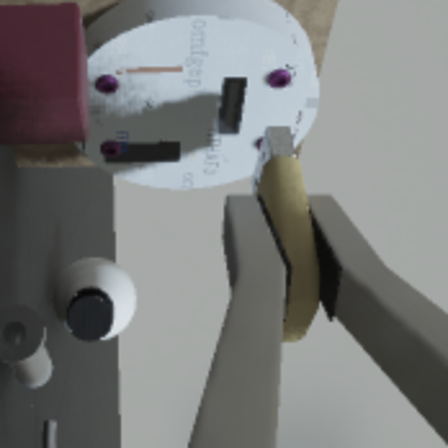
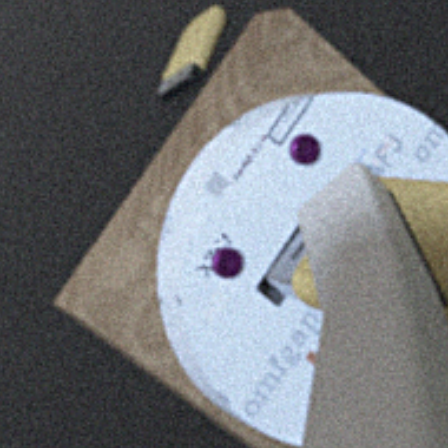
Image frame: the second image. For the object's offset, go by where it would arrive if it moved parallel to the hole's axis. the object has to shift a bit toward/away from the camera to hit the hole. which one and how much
away, 6.8 mm
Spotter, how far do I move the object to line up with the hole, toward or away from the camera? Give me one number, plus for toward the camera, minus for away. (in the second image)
-6.8 mm
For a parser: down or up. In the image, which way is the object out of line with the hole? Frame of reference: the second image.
up
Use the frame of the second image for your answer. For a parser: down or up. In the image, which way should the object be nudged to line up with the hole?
down
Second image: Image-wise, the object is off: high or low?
High
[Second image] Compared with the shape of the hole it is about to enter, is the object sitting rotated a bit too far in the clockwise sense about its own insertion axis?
Yes
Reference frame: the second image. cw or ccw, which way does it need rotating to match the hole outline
ccw
